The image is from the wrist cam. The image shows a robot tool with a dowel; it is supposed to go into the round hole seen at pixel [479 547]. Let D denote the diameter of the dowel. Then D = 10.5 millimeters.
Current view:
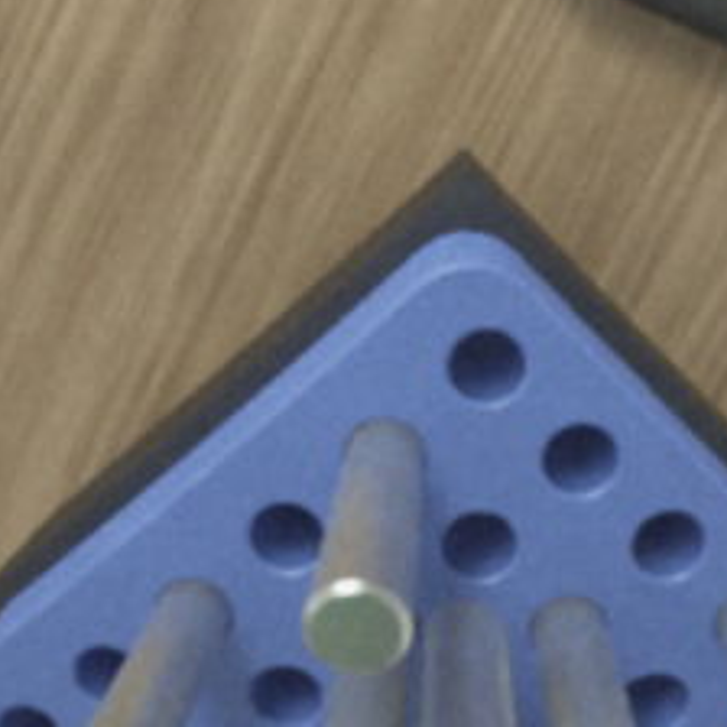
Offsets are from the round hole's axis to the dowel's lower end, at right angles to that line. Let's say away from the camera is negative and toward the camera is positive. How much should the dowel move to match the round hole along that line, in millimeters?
+7.5 mm

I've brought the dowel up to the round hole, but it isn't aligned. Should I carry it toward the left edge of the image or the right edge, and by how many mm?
The right edge, 2.5 mm

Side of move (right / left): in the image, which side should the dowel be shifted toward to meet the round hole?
Right

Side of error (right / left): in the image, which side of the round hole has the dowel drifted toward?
Left
